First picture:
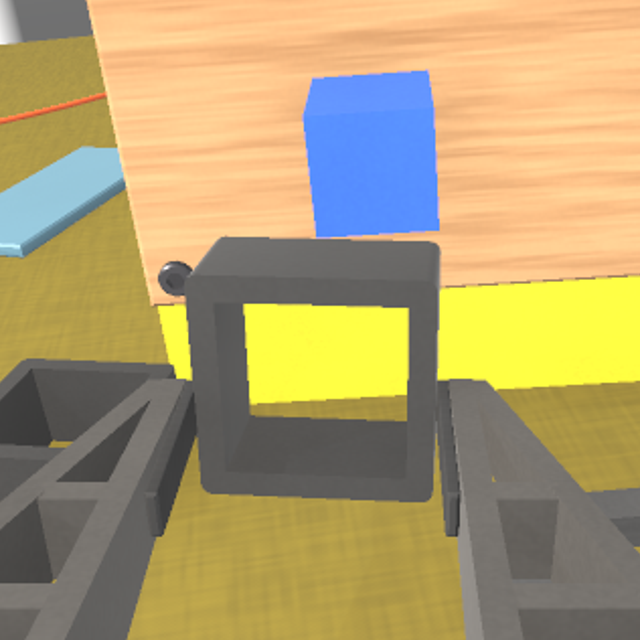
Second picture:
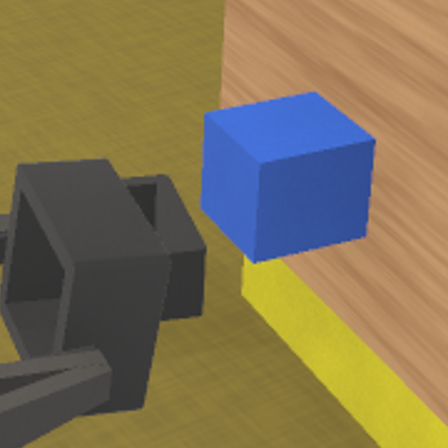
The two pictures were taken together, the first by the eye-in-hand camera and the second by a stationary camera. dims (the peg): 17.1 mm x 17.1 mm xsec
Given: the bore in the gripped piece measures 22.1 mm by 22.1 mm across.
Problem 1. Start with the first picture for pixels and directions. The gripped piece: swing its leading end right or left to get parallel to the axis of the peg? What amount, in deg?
5° left
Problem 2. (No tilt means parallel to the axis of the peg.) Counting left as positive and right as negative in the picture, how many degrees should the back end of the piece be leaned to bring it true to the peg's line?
-5°
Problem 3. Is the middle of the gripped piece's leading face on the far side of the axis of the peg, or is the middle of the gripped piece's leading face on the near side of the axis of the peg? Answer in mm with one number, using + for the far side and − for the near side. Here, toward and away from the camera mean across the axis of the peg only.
19
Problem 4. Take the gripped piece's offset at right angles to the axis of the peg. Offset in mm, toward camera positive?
-19 mm
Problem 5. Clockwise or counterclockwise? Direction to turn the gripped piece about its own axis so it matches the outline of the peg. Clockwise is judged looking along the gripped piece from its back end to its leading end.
Counterclockwise
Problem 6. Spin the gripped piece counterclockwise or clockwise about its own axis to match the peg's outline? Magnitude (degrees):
4° counterclockwise
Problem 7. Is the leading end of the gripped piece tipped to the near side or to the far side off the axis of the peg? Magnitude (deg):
6° to the far side
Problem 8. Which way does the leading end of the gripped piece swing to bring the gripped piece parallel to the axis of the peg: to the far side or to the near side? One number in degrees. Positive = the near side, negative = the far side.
6
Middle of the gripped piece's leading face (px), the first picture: (329, 343)
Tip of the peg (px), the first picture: (373, 175)
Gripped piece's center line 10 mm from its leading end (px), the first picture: (319, 375)
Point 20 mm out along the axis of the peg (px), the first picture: (371, 233)
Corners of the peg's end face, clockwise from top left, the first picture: (302, 116), (434, 107), (439, 230), (316, 238)
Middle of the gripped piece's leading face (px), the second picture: (124, 280)
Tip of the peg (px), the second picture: (228, 186)
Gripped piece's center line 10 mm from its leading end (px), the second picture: (64, 285)
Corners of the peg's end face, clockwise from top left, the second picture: (204, 112), (259, 163), (253, 263), (200, 208)
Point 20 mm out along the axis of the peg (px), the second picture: (108, 212)
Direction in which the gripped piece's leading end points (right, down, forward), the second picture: [0.95, -0.01, 0.33]
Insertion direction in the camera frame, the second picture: [0.93, -0.14, 0.35]
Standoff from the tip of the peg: 14 mm
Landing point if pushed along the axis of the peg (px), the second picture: (202, 262)
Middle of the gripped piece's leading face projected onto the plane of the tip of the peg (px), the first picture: (334, 296)
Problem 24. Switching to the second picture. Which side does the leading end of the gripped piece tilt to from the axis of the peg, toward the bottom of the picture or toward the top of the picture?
Down
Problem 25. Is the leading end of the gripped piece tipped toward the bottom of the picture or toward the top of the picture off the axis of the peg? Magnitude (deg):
7° down
